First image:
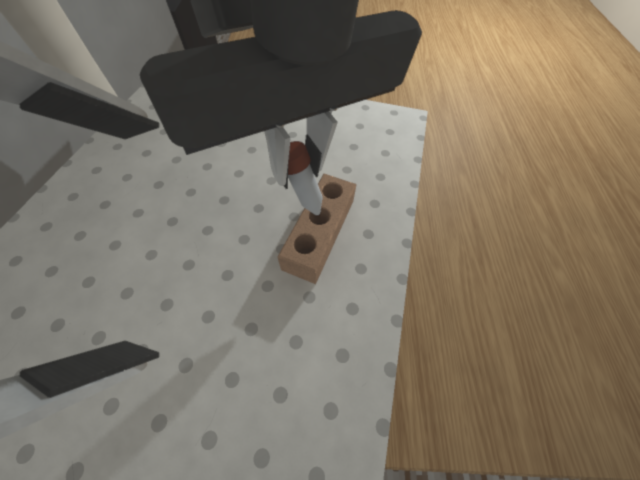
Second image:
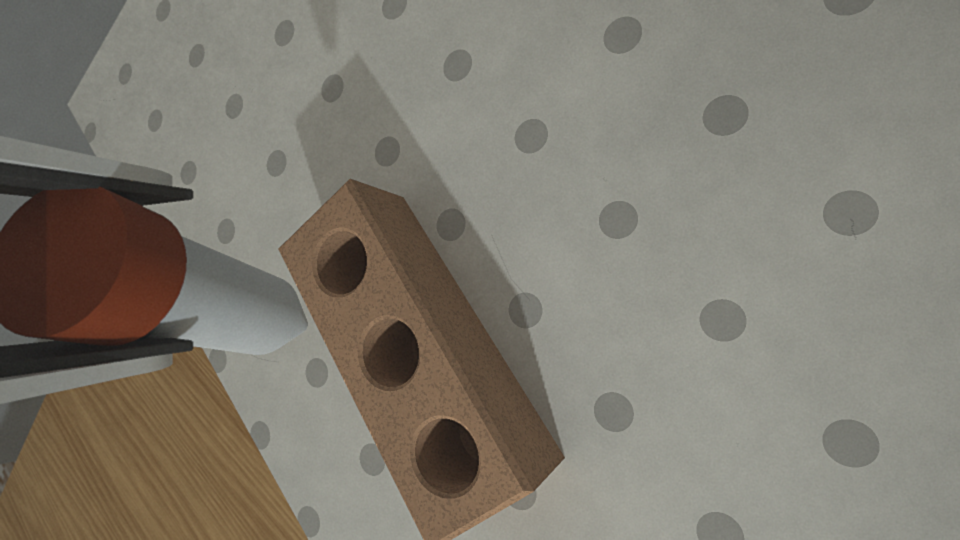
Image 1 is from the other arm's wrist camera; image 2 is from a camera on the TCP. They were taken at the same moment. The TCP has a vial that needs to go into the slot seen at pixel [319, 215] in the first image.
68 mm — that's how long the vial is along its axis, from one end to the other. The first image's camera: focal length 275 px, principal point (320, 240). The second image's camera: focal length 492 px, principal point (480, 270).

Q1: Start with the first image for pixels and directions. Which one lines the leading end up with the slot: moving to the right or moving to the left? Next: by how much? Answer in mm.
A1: 1.7 mm right
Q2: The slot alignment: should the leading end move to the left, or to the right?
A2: Right
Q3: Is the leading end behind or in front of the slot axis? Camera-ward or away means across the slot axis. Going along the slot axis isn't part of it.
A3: In front
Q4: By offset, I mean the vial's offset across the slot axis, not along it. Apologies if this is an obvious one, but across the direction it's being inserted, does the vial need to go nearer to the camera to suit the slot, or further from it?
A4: further
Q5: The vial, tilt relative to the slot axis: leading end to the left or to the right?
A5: Right
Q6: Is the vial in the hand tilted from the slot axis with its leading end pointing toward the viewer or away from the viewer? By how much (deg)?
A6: 7° toward
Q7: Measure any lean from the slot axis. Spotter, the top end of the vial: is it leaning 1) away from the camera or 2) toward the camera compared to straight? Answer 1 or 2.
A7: 1
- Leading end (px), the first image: (317, 213)
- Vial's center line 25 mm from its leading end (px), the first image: (308, 193)
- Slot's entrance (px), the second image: (388, 352)
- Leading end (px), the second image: (299, 324)
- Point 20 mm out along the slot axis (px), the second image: (344, 359)
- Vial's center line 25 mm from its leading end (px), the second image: (242, 308)
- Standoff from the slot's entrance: 25.3 mm
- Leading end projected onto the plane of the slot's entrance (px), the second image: (359, 321)
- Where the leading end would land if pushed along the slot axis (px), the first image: (317, 227)
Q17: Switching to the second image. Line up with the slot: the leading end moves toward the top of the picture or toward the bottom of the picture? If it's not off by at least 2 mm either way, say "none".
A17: Down
